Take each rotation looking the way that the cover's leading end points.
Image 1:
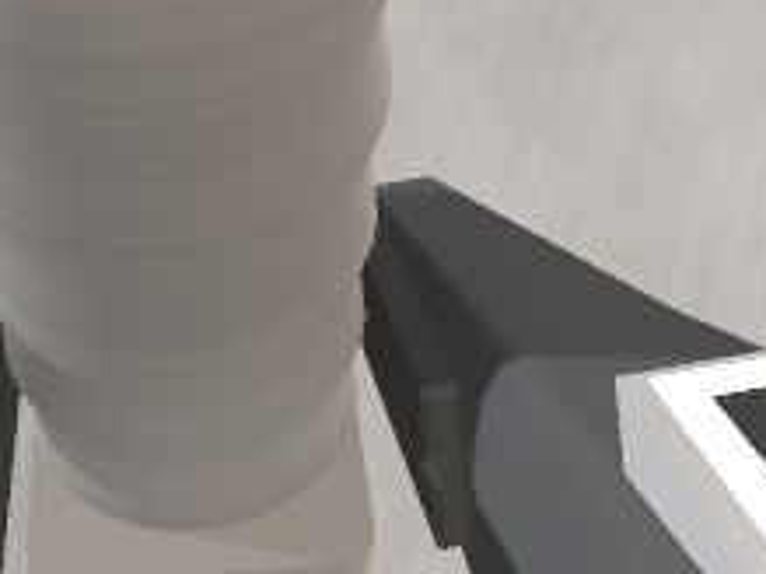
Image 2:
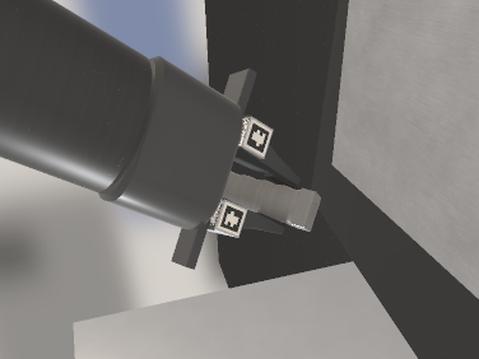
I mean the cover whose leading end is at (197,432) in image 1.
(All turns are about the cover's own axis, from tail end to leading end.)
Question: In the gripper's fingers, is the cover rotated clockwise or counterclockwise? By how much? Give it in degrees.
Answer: clockwise, 4.4 degrees
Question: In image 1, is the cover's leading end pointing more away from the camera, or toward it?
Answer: away
